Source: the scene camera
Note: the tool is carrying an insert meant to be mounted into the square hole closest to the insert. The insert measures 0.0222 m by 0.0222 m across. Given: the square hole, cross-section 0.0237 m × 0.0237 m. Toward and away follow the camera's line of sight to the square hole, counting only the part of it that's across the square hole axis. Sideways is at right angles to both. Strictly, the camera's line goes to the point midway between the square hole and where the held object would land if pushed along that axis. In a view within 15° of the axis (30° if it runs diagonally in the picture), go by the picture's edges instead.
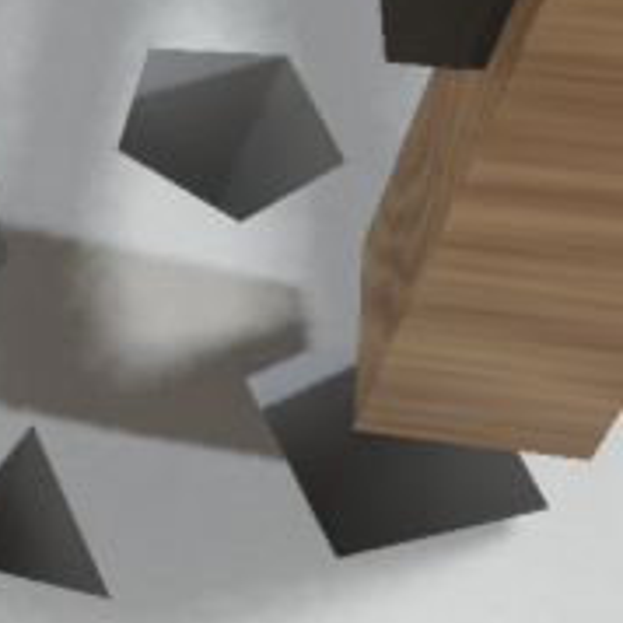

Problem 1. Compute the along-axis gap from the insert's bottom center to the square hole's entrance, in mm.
11 mm

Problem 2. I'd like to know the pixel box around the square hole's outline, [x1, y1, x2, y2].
[239, 320, 550, 559]

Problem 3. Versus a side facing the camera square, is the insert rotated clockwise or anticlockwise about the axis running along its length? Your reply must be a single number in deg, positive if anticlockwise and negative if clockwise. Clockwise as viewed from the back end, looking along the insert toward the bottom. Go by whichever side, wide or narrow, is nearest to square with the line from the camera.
20

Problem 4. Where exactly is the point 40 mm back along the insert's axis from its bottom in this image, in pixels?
(585, 124)

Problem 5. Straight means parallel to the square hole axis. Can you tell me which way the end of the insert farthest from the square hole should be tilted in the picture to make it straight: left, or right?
Right

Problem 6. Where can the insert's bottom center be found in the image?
(471, 353)

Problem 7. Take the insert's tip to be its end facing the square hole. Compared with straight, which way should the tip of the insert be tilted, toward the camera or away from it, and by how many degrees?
Toward the camera, 5°

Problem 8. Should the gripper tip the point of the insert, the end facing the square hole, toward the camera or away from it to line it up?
Toward the camera

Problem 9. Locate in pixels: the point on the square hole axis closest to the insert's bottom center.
(428, 380)

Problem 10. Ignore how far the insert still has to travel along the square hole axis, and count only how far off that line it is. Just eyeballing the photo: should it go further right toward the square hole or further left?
It should go further left.

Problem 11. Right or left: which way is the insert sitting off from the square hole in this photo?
right

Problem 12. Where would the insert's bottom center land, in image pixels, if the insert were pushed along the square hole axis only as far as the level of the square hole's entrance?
(434, 410)

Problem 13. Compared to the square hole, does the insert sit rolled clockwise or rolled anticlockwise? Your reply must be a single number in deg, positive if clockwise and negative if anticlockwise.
27

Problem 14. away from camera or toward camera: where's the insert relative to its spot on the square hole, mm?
away from camera, 6 mm

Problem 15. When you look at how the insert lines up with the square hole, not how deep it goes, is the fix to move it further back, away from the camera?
No

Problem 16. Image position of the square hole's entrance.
(392, 436)
